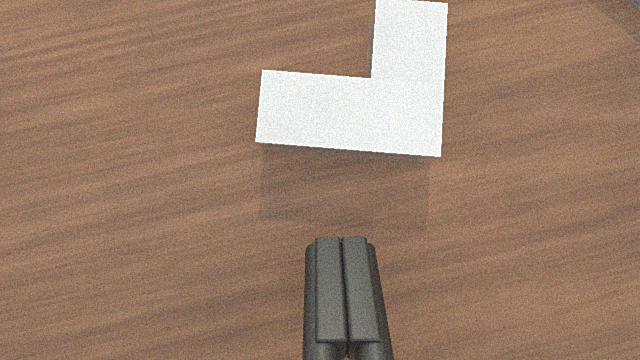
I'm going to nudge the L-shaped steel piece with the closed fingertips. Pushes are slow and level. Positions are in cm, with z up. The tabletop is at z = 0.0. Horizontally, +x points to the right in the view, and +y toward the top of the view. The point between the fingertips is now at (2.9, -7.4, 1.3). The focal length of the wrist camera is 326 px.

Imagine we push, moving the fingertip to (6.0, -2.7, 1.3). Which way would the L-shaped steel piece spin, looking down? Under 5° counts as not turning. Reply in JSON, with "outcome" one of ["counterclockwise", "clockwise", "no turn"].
{"outcome": "counterclockwise"}
